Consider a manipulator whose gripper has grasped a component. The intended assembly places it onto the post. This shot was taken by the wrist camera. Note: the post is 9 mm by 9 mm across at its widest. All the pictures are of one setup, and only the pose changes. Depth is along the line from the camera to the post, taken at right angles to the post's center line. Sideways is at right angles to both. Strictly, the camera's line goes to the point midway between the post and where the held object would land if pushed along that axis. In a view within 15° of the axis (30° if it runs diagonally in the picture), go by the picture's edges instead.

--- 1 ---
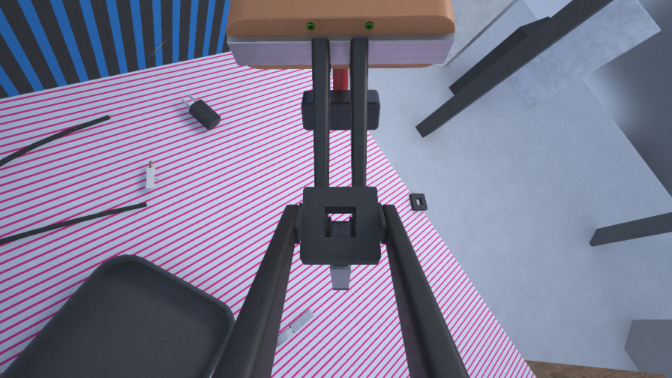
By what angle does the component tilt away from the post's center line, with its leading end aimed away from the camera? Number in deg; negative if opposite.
0
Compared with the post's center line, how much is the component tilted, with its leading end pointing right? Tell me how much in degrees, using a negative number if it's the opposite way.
0
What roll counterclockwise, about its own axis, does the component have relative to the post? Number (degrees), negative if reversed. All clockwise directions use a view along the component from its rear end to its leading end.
0
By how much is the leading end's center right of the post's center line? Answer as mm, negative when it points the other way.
0.0
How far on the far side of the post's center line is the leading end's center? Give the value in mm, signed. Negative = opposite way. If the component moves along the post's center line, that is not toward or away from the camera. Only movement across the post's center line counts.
0.0
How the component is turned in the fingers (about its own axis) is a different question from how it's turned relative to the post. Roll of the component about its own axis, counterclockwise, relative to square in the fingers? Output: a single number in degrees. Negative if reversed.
0

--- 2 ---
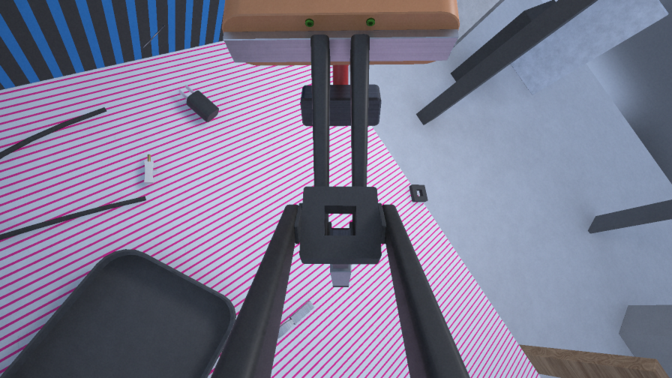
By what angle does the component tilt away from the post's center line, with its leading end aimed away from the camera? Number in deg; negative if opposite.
-6
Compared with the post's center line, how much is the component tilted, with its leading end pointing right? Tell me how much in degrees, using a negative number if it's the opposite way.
-1
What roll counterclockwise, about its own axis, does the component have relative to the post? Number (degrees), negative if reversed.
0
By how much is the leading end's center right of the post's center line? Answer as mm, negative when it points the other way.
-0.1
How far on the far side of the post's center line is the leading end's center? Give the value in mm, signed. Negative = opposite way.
3.5
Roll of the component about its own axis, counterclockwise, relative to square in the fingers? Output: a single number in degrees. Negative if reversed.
0

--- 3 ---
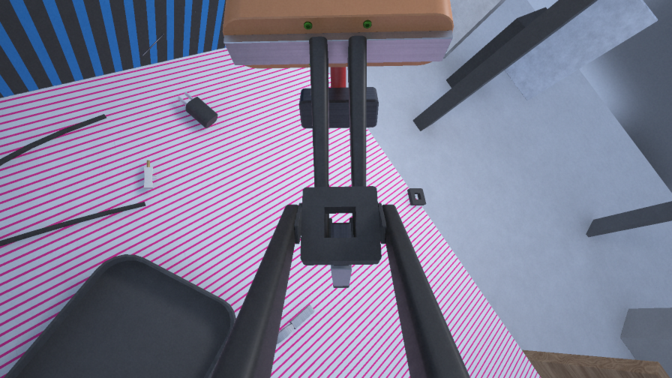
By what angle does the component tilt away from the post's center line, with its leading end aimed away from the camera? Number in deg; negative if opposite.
0
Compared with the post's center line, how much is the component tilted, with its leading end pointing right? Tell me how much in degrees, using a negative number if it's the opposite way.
0
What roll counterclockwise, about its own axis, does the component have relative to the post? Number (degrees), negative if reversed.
0
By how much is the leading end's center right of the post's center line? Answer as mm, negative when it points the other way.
-0.4
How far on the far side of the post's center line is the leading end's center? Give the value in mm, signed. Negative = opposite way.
0.6
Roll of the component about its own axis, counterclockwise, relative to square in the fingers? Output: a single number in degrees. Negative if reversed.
1

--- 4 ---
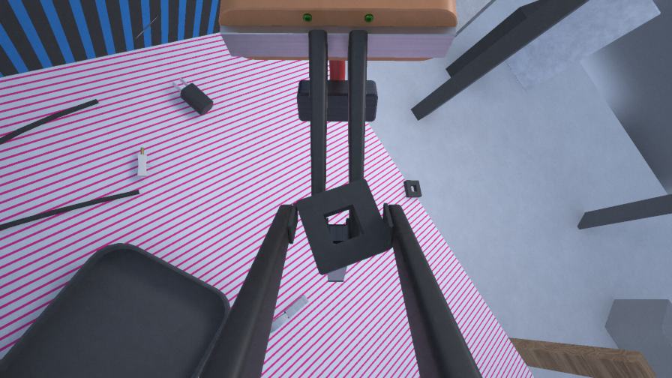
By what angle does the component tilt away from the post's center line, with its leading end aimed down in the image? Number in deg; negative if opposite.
-5
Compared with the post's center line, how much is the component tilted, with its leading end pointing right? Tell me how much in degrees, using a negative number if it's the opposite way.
-2
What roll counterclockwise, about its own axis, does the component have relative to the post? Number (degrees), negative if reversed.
21
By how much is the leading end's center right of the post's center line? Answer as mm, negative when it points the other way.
2.2
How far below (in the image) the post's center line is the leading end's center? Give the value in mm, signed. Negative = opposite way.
-2.2
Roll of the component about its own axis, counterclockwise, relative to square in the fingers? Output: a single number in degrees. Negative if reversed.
20

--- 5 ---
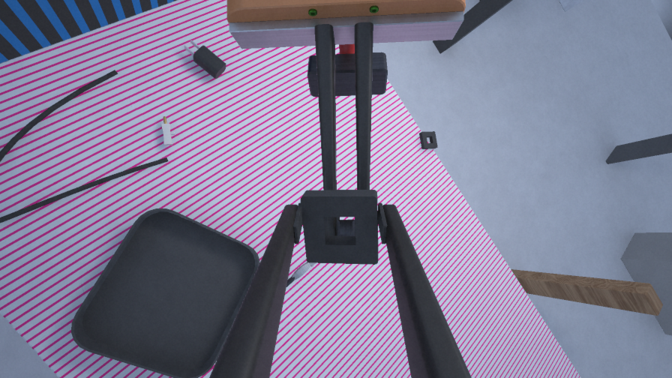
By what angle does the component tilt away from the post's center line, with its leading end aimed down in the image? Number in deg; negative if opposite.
-31
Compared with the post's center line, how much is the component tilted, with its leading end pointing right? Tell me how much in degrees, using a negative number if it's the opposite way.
5
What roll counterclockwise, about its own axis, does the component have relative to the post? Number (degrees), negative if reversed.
0
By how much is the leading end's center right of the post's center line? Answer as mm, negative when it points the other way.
-1.3
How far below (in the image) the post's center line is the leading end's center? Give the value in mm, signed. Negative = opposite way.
-1.0
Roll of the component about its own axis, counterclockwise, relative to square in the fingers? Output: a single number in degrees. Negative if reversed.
3

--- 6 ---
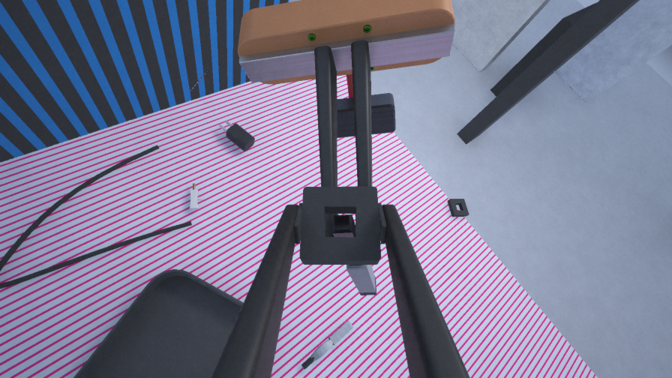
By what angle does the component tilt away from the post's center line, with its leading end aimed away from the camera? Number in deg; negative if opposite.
6
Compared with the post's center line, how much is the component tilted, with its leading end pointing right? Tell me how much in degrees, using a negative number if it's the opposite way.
-7
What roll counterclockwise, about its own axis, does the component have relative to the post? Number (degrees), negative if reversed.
0
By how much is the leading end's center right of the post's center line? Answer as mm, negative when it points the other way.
-1.6
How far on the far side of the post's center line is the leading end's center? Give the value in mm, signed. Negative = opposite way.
-3.5
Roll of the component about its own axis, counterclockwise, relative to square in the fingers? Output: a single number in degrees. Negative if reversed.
0

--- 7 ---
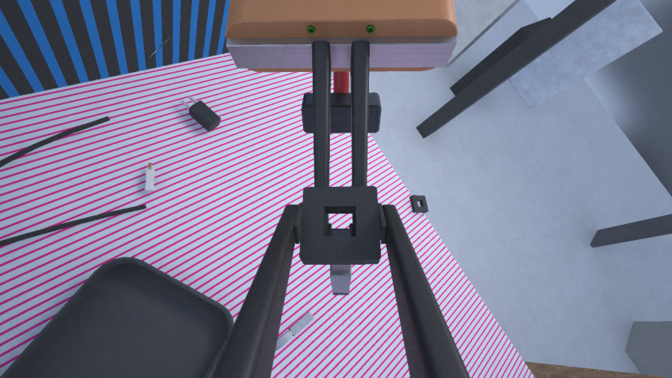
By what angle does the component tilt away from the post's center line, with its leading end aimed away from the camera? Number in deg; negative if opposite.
-1
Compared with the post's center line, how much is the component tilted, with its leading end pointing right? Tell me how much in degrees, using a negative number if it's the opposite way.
1
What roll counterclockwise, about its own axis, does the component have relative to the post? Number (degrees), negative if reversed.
0
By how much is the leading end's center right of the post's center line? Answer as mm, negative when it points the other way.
0.1
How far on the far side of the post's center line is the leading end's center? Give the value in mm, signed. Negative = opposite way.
3.7
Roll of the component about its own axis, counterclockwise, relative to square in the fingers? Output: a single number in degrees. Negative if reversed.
0

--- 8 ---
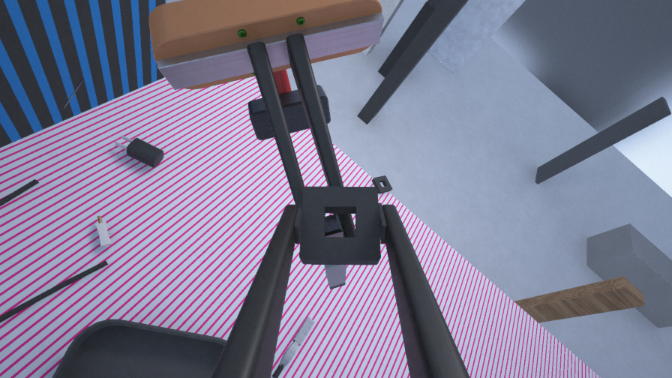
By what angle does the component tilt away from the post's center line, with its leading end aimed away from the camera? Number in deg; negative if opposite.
0
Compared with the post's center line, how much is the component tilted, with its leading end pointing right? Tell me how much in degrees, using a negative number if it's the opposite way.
0
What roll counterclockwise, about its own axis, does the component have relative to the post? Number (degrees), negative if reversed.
-17
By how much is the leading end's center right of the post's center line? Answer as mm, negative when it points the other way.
4.2
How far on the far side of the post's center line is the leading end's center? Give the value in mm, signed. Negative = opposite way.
-2.1
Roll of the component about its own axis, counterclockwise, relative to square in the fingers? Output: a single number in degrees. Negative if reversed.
0
